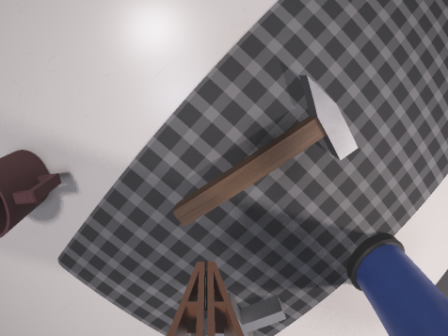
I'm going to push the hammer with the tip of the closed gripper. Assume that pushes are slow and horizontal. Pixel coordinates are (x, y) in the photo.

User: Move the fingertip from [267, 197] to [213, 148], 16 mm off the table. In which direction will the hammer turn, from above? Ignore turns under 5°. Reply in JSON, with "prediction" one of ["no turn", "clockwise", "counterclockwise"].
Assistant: {"prediction": "clockwise"}
